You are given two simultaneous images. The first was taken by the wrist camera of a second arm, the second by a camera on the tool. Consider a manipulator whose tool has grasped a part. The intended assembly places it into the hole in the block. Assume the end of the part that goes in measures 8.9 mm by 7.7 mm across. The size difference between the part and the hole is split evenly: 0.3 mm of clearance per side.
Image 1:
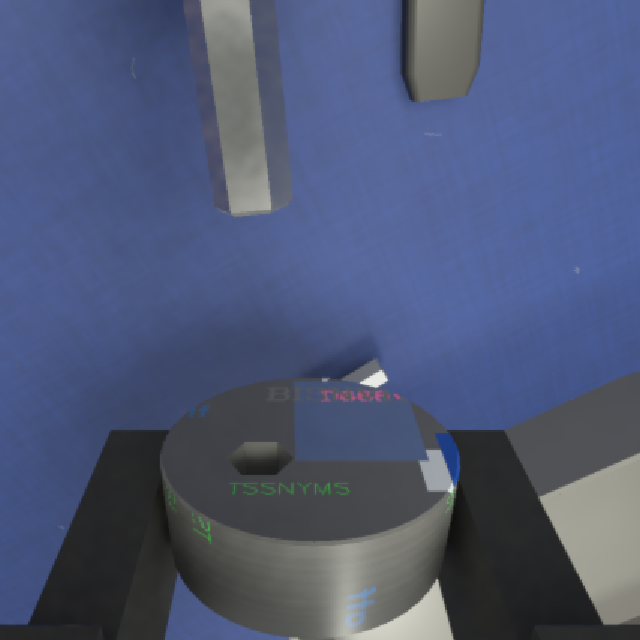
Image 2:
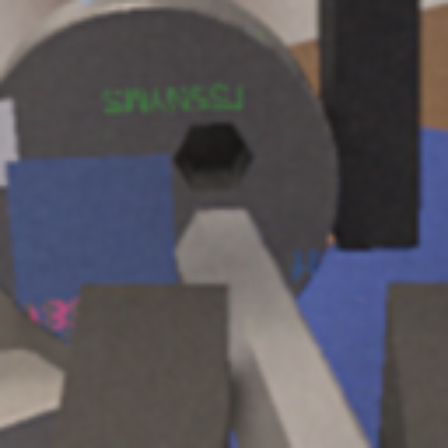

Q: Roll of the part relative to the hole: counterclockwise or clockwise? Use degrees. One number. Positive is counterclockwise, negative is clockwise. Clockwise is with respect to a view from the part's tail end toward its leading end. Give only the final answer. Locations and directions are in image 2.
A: -1

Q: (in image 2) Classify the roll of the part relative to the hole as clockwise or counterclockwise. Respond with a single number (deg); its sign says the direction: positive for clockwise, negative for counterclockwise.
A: 1

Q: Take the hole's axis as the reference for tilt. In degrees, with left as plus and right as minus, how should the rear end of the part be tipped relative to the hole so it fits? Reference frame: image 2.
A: +6°

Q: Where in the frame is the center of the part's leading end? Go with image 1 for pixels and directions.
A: (254, 208)

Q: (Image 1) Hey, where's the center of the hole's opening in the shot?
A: (260, 457)

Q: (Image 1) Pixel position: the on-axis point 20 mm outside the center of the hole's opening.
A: (256, 326)

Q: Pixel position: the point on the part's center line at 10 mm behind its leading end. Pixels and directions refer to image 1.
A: (242, 108)

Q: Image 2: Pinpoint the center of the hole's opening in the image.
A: (213, 158)

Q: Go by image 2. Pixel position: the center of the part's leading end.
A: (220, 247)

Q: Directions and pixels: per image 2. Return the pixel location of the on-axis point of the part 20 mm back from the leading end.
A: (252, 323)

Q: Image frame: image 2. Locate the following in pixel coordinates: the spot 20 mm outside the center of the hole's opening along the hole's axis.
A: (218, 206)

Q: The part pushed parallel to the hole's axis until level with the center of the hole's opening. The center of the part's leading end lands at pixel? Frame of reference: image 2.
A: (211, 157)

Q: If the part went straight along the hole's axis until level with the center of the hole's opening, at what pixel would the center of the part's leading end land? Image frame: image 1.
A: (261, 458)
